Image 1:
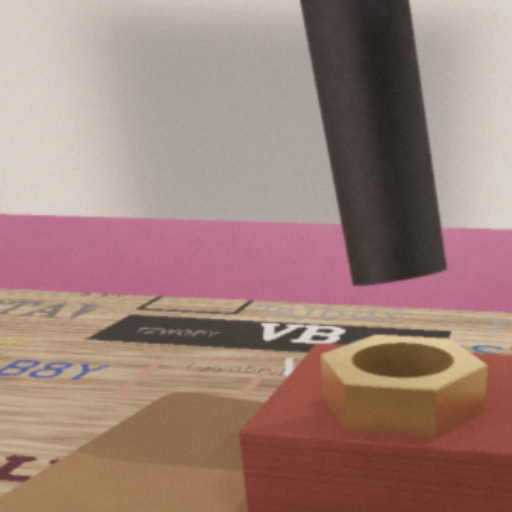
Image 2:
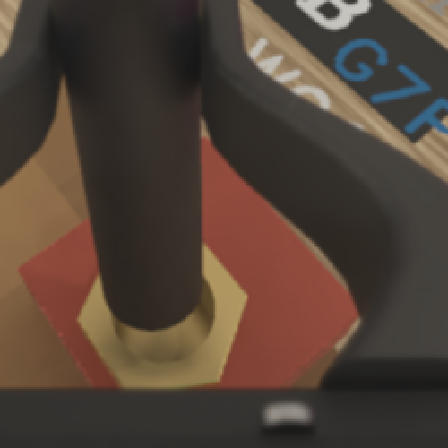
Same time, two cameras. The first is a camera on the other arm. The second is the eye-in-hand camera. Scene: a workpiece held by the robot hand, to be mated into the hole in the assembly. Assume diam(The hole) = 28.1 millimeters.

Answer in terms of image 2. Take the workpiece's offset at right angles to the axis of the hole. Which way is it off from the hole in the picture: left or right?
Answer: Left
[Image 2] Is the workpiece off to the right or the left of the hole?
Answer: It's off to the left.
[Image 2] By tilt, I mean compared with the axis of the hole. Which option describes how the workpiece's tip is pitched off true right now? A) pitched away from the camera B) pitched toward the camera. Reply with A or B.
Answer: B
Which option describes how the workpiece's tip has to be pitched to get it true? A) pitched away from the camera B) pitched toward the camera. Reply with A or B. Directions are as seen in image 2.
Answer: A
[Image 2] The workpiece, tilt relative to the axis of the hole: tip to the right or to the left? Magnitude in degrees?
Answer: 0°
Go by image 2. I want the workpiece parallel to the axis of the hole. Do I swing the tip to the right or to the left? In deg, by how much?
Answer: 0°
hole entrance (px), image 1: (402, 359)
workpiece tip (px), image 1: (399, 276)
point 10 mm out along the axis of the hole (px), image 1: (403, 323)
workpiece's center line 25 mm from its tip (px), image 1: (382, 173)
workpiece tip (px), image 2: (152, 282)
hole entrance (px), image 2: (163, 307)
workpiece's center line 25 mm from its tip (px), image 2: (146, 221)
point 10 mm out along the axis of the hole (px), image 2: (162, 295)
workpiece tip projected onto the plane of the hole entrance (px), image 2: (155, 310)
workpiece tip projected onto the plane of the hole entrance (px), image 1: (399, 361)
